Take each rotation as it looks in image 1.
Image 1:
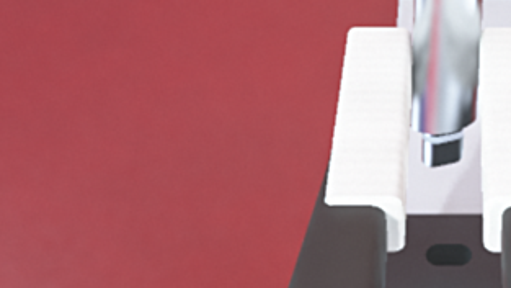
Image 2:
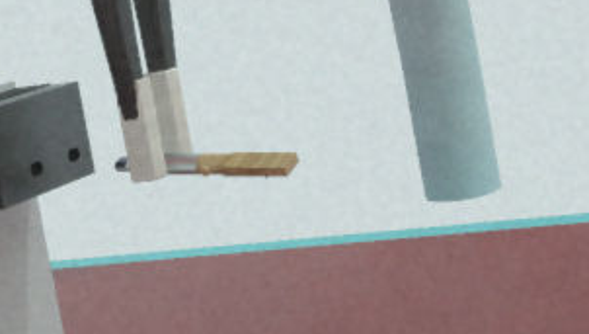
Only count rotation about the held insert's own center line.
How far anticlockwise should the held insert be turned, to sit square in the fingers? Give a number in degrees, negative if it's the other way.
-21
